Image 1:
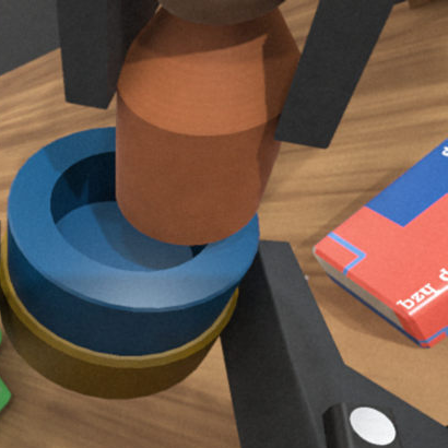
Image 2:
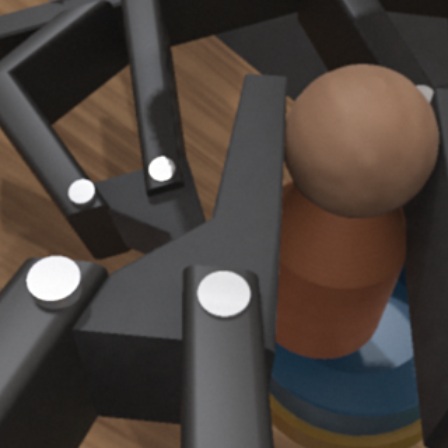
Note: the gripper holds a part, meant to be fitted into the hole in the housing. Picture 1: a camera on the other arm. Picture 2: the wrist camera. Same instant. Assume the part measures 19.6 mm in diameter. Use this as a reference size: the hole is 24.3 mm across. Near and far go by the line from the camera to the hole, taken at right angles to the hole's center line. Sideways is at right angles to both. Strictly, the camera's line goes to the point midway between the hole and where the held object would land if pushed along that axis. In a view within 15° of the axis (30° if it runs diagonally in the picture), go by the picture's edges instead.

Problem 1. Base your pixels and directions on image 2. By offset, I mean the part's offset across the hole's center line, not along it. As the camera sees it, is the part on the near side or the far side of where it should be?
the near side
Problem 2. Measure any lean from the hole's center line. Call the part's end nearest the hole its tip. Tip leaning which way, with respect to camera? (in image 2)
Toward the camera.
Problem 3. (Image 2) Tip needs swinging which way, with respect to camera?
Away from the camera.
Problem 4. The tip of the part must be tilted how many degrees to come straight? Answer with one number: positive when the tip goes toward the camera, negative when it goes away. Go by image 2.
-8.8°
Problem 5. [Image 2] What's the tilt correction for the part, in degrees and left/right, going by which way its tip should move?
6.4° right
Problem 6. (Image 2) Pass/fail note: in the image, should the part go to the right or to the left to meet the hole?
To the right
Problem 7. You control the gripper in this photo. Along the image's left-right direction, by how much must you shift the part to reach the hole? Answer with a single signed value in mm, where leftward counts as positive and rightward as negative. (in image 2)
-6.2 mm
